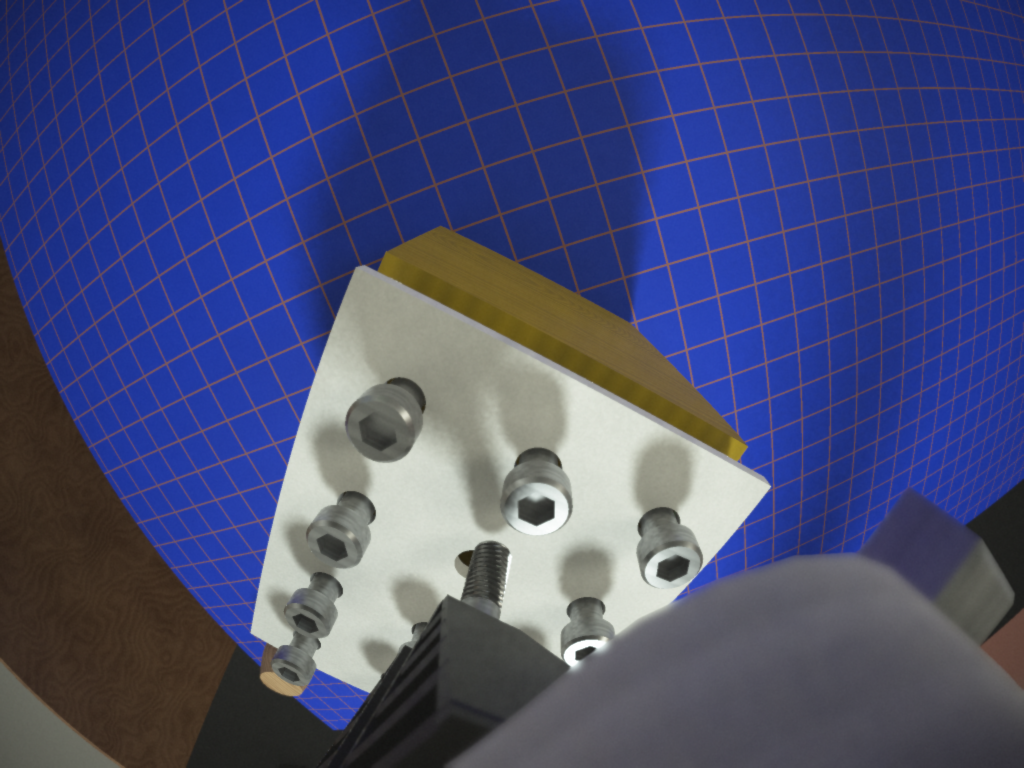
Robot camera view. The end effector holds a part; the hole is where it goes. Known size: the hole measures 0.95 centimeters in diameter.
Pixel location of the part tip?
(492, 553)
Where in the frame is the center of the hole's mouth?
(474, 565)
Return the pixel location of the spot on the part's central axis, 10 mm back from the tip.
(484, 588)
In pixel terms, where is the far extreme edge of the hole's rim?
(472, 580)
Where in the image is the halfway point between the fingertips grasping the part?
(456, 643)
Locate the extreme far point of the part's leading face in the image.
(490, 565)
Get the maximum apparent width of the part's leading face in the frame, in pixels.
37
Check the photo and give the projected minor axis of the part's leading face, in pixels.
25
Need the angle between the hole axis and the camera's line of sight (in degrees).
42
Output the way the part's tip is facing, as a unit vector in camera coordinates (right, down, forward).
[0.12, -0.42, 0.90]
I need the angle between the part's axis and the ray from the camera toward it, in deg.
46
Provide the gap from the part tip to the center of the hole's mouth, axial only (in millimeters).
4.9
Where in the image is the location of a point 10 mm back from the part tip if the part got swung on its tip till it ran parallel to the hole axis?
(487, 585)
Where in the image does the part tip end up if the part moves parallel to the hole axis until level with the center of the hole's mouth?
(495, 538)
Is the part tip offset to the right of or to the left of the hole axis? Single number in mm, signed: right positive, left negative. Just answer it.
3.2
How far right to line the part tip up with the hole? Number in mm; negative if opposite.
-3.2
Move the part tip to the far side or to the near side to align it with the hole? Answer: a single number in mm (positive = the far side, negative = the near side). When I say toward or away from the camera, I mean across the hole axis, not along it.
9.0
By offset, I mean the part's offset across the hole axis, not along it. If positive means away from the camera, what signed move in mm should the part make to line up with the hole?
+9.0 mm
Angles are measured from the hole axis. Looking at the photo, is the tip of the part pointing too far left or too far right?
It's pointing too far right.
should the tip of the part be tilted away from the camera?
yes
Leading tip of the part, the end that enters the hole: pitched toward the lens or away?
Toward the lens
